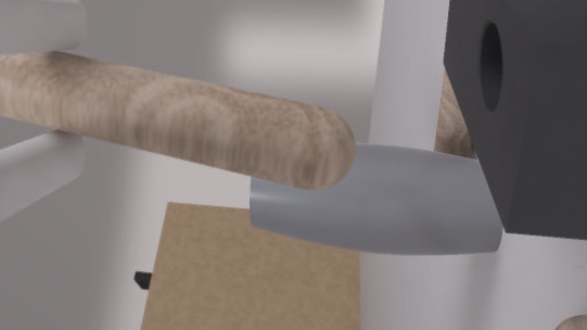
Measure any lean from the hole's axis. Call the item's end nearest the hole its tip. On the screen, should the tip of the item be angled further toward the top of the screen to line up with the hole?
Yes
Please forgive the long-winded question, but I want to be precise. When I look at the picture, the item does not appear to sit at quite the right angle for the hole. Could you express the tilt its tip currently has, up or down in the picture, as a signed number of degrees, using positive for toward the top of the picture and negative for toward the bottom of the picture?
-9°
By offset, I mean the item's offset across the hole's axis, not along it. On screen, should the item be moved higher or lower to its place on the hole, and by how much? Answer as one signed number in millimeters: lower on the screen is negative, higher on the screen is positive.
+20.3 mm
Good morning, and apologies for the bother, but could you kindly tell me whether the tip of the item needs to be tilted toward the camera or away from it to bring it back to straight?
Toward
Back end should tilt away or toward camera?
away
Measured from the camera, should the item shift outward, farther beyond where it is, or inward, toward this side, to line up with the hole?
Outward
